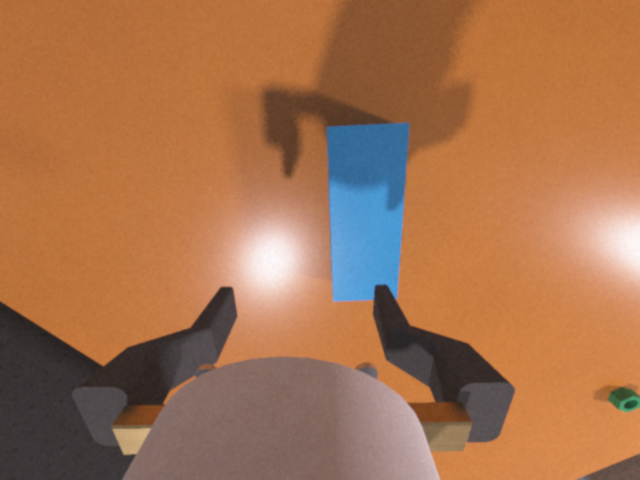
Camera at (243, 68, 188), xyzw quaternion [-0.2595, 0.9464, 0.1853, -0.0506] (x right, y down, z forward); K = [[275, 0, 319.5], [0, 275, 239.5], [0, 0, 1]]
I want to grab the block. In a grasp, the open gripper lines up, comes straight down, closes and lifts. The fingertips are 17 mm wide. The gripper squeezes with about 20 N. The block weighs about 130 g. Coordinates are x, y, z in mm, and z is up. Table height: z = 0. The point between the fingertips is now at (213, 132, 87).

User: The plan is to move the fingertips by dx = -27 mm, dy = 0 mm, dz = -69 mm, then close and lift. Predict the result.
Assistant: A finger hits the block on the way in.

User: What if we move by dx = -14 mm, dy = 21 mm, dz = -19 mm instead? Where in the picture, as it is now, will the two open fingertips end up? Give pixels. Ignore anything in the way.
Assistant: (253, 321) and (365, 319)

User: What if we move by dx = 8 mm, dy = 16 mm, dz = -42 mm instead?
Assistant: (231, 274) and (332, 273)

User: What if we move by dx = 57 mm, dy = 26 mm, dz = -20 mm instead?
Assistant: (120, 267) and (241, 265)

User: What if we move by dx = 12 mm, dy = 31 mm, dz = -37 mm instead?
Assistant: (213, 294) and (315, 292)
